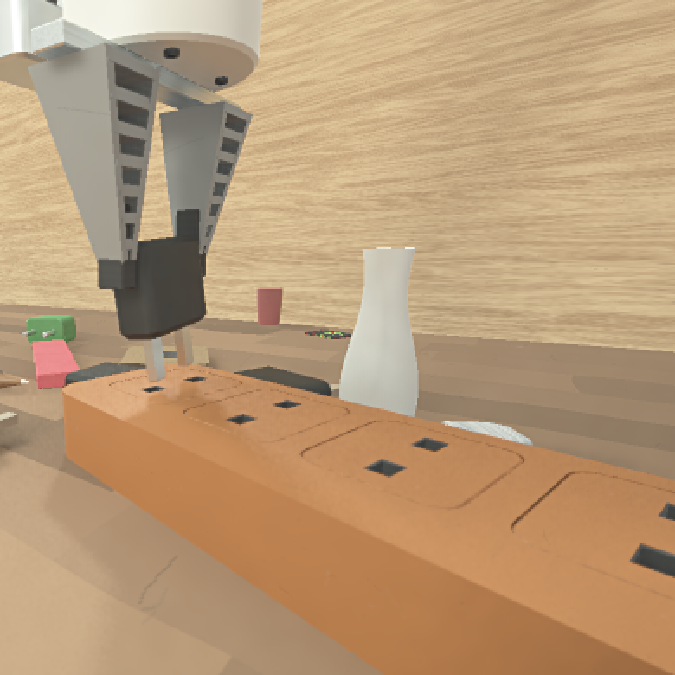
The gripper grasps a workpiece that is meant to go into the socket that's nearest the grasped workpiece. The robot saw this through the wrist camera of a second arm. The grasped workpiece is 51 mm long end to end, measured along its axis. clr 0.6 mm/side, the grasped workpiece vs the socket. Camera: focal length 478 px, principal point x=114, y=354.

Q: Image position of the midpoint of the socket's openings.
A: x=175, y=384
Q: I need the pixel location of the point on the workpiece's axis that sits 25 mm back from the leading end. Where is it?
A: x=163, y=308
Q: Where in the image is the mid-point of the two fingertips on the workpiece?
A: x=157, y=281
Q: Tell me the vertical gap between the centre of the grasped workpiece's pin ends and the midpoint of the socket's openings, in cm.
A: 0.47
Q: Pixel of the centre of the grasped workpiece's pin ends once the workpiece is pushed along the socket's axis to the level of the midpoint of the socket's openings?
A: x=172, y=383
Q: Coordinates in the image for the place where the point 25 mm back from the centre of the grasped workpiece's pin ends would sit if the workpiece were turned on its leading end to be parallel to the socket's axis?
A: x=172, y=308
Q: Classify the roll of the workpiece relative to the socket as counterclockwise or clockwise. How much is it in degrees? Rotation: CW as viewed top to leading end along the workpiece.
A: 18.4° counterclockwise
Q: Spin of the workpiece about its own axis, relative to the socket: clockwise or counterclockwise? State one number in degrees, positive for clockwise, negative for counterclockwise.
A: -18.4
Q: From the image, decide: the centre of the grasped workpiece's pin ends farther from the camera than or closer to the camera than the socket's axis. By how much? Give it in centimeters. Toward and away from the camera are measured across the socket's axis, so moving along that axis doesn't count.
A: Can't tell exactly from this view: probably between 0.10 cm closer and 1.00 cm farther. I'd look again from closer, or from another side.
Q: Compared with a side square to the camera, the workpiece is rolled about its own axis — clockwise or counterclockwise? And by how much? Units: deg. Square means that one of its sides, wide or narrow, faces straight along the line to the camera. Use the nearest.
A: 32.6° clockwise
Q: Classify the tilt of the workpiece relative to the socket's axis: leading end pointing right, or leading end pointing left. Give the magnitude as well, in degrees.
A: 7.1° right
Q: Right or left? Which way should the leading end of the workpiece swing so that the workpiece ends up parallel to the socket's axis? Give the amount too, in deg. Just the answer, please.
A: 7.1° left
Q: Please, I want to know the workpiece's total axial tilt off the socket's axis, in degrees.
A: 7.1
